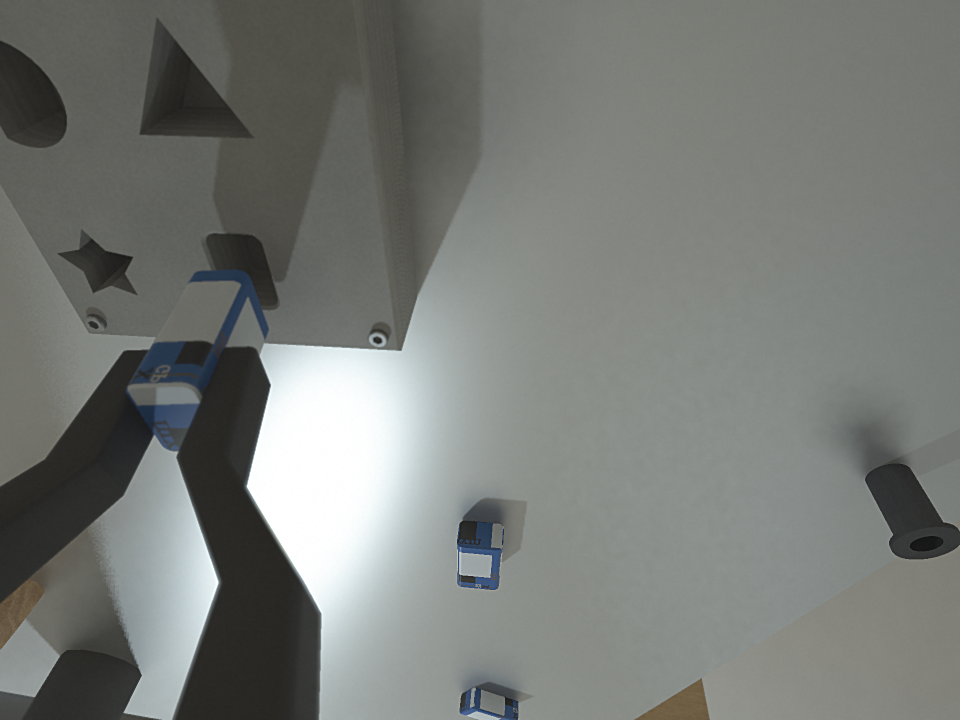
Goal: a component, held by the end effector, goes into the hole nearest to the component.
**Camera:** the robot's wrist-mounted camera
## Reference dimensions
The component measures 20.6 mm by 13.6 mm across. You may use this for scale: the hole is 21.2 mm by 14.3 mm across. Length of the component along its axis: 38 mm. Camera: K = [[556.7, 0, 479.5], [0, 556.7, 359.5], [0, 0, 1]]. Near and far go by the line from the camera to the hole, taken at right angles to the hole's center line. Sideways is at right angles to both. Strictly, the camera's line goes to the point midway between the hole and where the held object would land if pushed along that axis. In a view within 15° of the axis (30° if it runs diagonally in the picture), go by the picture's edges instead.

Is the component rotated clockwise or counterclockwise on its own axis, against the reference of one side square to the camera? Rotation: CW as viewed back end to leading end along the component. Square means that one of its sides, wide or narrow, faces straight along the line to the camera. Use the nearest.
Counterclockwise

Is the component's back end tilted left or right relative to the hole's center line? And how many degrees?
Right, 7°

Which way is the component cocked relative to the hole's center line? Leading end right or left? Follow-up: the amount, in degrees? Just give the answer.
Left, 7°

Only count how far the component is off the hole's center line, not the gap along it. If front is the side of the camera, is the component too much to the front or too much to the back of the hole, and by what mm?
Too much to the back, 3 mm.

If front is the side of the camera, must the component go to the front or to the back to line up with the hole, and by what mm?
To the front, 3 mm.

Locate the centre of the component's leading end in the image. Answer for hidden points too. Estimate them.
(232, 303)

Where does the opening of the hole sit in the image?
(242, 273)

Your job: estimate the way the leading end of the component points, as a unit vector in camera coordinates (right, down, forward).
[-0.03, -0.69, 0.72]

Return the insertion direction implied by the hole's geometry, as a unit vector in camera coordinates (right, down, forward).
[0.08, -0.66, 0.75]

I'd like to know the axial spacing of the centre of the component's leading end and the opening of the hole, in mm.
7 mm

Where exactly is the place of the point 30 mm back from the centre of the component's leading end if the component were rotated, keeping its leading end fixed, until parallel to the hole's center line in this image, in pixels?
(172, 388)

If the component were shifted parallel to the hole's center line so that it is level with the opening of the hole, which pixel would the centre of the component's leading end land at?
(245, 286)
